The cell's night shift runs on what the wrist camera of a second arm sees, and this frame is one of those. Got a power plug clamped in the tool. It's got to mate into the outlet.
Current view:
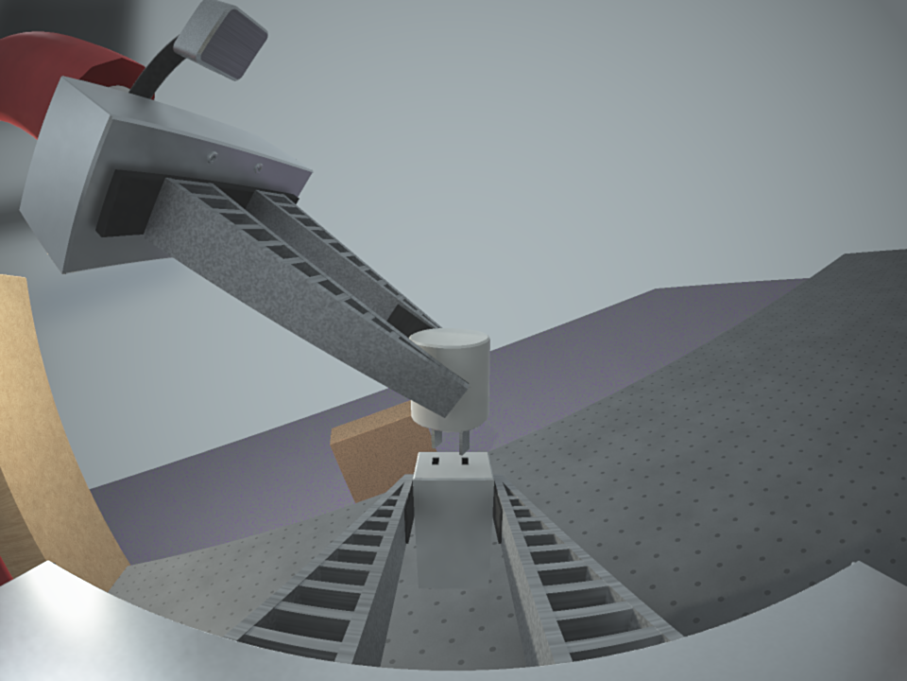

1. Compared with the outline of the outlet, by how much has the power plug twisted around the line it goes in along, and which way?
Clockwise, 27.6°.

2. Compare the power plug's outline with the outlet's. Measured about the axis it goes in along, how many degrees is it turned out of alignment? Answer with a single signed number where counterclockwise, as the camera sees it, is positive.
-27.6 degrees

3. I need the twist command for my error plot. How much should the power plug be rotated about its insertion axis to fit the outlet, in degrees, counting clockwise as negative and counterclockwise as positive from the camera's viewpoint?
27.6°

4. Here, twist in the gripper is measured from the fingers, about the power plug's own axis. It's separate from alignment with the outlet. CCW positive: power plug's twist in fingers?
-21.2°

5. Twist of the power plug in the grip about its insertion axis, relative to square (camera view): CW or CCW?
CW

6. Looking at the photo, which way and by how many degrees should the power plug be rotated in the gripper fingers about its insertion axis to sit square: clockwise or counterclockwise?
counterclockwise, 21.2°

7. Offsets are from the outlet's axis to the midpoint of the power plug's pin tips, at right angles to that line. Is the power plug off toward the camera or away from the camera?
toward the camera

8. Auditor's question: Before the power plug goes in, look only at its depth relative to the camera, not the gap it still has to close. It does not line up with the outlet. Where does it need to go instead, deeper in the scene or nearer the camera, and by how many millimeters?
Deeper in the scene, 5.9 mm

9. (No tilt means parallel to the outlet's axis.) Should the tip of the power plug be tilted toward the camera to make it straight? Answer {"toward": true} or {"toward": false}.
{"toward": true}

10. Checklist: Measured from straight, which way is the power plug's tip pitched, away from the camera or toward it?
The tip is pitched 6.4° away from the camera.
